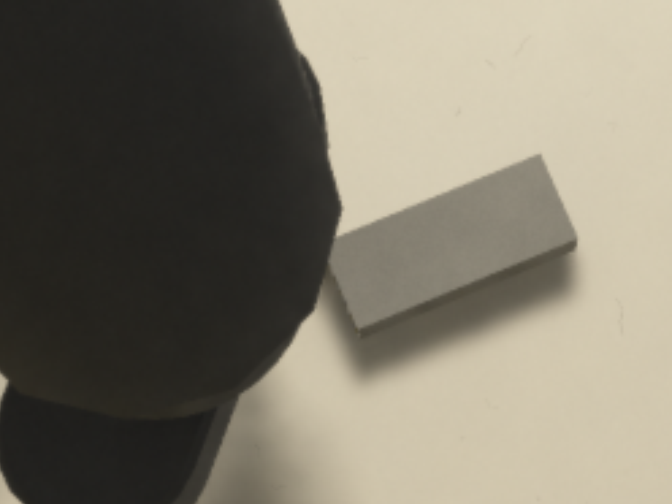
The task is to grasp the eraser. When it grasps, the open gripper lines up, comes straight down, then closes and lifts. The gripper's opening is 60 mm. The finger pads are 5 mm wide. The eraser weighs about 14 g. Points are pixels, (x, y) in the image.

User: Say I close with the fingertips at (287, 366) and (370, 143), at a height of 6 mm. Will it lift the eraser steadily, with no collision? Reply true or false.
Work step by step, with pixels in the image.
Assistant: Way in: clear.
The fingers overlap it by 7 mm from their tips.
They meet a corner or a slope.
That's too steep for friction to hold.
Answer: false
